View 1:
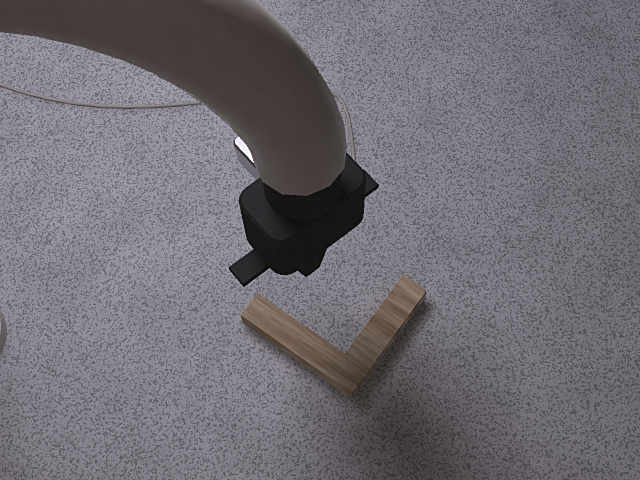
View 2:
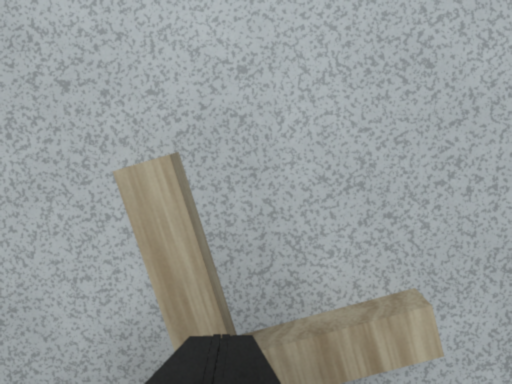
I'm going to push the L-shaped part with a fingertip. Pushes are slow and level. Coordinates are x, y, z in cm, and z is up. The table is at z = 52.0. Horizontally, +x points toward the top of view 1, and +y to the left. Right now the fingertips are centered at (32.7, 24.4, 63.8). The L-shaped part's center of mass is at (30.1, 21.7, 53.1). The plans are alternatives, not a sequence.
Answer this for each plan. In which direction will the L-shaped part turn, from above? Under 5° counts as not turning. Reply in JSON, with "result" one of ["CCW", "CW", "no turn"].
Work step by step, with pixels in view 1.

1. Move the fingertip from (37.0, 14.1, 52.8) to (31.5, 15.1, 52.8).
Center of mass: (339, 336)
Path: (415, 270) to (407, 323)
Looking along the push, its line passes 6.3 cm left of the center of mass.
Pushing on the left turns it clockwise.
Answer: {"result": "CW"}

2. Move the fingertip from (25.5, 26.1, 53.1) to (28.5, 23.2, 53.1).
Center of mass: (339, 336)
Path: (291, 384) to (323, 352)
The line of the push goes through the center of mass.
That leaves almost no lever to turn it.
Answer: {"result": "no turn"}
